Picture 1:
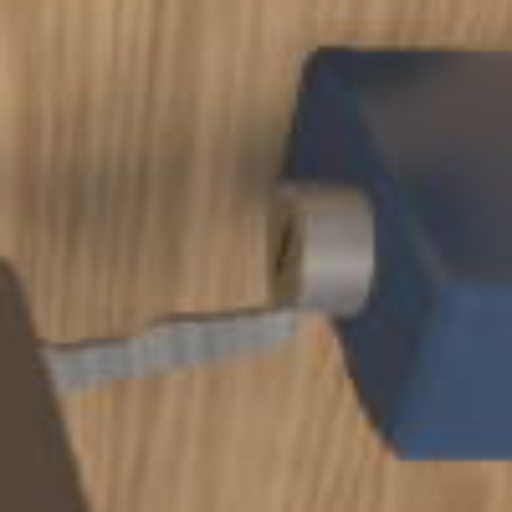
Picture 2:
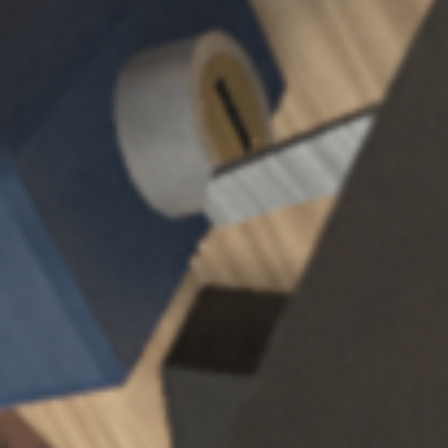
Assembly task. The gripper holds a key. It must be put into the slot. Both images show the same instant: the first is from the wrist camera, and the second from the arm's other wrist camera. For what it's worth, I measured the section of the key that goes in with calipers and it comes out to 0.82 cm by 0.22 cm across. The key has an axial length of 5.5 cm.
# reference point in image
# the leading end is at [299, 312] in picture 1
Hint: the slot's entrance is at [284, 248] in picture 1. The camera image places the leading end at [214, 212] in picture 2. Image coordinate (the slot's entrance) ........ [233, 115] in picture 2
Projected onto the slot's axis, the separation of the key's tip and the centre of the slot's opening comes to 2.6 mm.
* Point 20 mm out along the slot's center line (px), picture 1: [141, 246]
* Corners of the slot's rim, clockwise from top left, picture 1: [287, 215], [293, 227], [280, 280], [276, 268]
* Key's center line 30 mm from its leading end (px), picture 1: [68, 358]
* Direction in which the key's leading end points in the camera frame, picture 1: [0.98, -0.19, 0.02]
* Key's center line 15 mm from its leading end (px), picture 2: [331, 166]
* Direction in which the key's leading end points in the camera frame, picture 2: [-0.84, 0.32, 0.43]
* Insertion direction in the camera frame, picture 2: [-0.93, 0.22, 0.28]
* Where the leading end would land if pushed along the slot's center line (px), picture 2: [191, 217]
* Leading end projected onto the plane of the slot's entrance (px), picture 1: [319, 312]

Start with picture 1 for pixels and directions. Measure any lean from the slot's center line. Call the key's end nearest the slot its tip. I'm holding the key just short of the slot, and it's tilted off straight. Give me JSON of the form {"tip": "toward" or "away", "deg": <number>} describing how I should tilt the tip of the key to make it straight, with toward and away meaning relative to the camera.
{"tip": "away", "deg": 1.6}

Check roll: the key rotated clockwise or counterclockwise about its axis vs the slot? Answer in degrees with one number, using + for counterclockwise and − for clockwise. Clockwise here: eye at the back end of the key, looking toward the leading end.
8.0

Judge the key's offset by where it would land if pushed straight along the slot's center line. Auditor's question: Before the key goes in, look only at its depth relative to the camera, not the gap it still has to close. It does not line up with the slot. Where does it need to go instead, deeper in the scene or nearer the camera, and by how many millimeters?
Deeper in the scene, 15.1 mm

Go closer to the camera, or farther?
Farther.

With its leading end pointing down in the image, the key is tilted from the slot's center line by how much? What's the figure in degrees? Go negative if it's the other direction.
-11.9

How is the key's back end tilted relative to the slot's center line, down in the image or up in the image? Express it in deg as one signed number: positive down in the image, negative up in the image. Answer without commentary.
11.9

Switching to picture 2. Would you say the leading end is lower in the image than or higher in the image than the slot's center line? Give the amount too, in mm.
Lower, 9.3 mm

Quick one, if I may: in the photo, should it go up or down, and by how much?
Up, 9.3 mm
